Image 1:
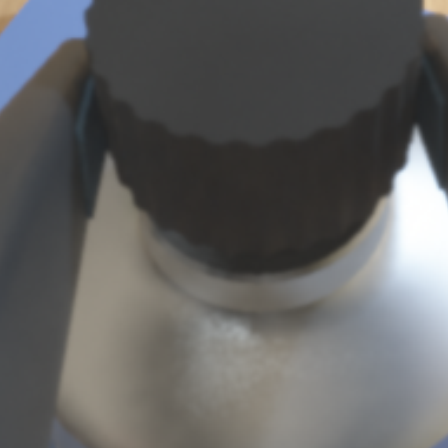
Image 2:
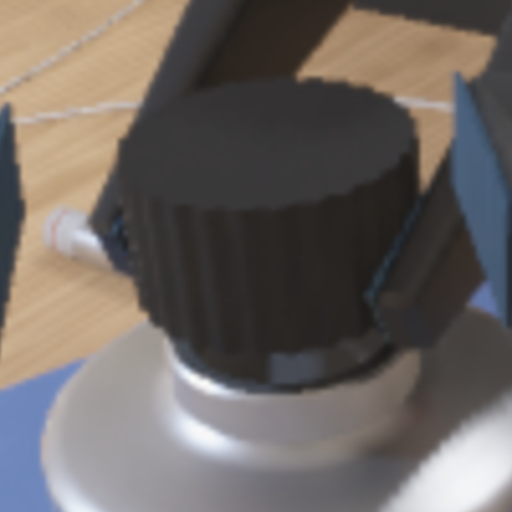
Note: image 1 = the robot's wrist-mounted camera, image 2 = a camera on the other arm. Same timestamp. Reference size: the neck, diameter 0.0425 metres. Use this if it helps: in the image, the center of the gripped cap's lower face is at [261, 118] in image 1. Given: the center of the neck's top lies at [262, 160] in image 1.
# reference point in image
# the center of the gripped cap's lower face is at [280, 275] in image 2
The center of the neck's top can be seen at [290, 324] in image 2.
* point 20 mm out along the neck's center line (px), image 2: [279, 221]

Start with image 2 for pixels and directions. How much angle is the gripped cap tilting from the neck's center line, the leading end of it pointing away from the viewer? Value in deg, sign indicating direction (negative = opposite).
0
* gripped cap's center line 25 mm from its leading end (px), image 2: [265, 139]
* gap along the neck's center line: 10 mm

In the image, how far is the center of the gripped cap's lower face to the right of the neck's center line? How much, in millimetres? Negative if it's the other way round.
-1
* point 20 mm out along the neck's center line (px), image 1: [257, 81]
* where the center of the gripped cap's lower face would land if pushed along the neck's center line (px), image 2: [286, 326]
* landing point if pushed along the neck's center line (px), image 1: [264, 156]
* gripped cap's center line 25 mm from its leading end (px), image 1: [255, 7]
